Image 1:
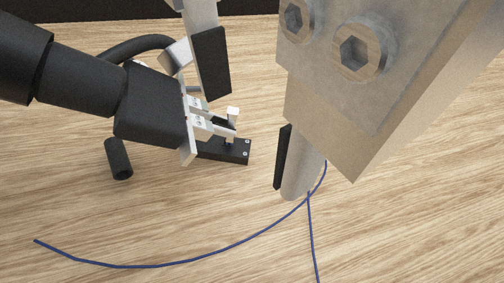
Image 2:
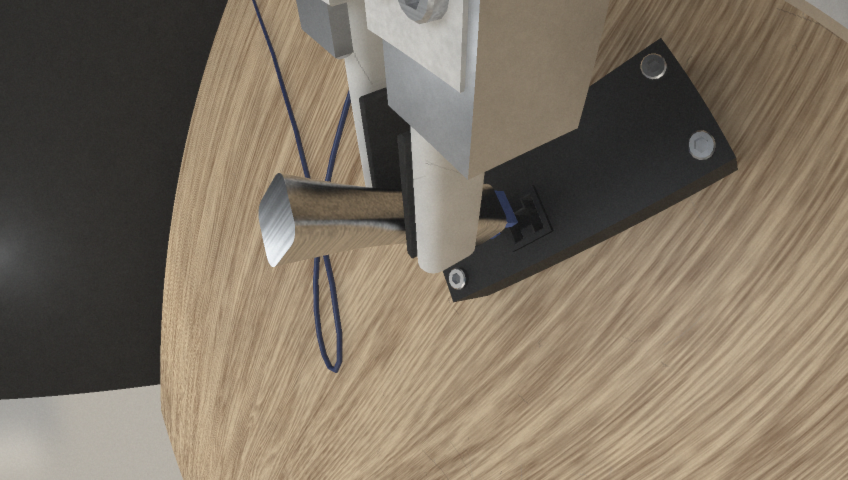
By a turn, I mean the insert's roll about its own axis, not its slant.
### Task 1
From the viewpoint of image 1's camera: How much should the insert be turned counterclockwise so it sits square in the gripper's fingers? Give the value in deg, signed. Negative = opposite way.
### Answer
+21.7
